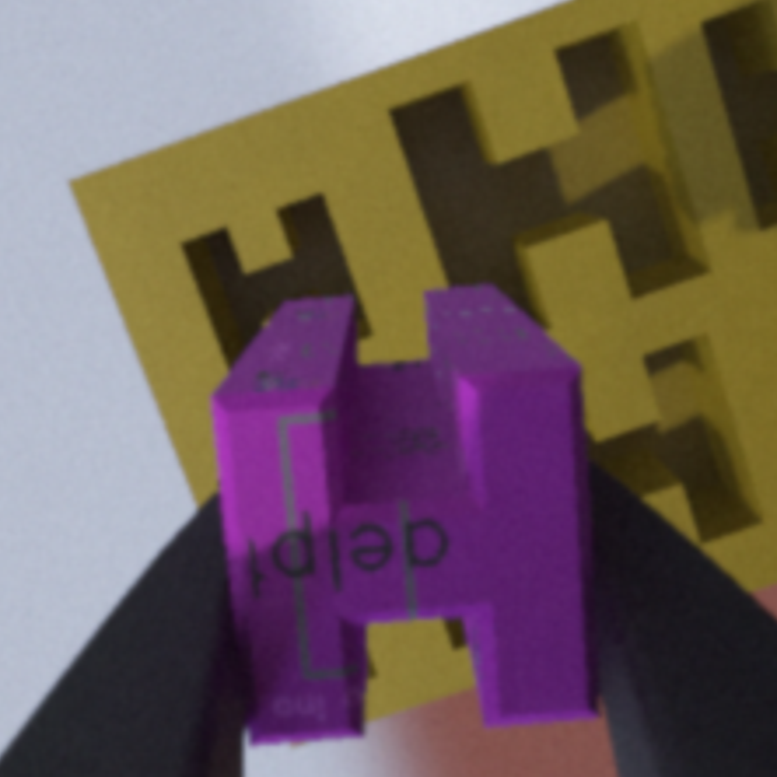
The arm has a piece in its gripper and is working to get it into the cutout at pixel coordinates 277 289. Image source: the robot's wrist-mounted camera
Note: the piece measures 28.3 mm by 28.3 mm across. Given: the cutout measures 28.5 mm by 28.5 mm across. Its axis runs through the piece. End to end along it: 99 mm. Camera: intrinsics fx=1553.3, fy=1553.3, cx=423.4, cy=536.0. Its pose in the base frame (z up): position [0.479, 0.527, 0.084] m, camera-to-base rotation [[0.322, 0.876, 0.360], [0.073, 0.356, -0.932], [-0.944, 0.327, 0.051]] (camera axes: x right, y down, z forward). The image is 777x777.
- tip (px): [397, 394]
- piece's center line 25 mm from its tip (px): [399, 421]
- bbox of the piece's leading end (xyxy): [297, 294, 494, 492]
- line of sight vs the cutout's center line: 6°
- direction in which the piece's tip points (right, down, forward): [-0.03, -0.22, 0.97]
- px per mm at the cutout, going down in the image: 5.4

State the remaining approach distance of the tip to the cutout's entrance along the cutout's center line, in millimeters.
Hard to tell when looking along the axis: about 61 to 92 mm. A side view would settle it.
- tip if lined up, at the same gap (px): [242, 341]
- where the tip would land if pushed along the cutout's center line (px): [390, 329]
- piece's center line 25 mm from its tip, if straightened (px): [400, 425]

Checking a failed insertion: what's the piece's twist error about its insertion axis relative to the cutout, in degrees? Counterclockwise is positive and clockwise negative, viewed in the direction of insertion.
-15°

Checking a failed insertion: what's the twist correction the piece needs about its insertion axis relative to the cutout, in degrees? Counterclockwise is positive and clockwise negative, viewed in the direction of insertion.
15°

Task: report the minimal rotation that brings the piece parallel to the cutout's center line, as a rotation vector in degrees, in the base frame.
[0, 0, -1]

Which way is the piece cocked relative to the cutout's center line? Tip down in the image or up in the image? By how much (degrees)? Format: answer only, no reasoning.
1° down

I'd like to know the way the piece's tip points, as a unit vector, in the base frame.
[0.15, -0.99, 0.00]

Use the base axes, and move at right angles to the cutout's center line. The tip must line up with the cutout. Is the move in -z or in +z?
+z

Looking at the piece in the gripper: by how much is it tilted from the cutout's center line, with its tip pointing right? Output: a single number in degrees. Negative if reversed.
0

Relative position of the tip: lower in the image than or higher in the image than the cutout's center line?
lower

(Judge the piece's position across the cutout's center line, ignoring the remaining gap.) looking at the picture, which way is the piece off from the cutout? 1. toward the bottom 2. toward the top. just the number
1

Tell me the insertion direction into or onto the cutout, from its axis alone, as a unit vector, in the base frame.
[0.13, -0.99, 0.00]

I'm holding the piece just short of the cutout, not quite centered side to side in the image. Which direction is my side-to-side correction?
Leftward.

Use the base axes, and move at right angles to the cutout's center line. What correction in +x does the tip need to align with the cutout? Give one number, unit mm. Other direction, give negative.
-14.0
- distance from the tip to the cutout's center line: 22.6 mm
